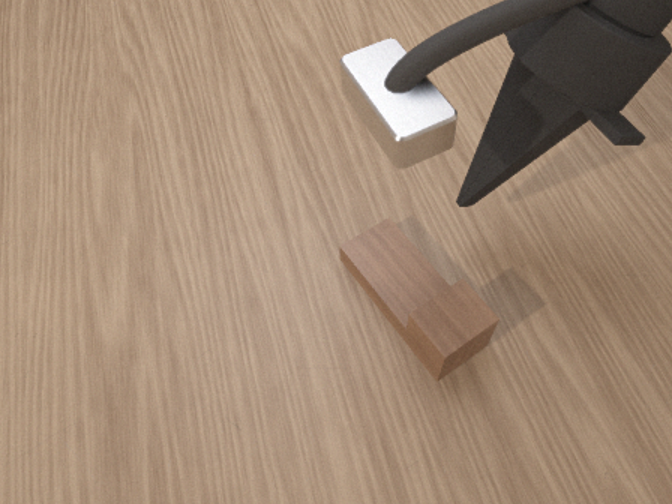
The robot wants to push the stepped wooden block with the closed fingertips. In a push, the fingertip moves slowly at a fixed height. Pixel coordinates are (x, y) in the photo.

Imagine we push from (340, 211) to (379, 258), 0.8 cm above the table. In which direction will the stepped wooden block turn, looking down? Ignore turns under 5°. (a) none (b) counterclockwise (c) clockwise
a
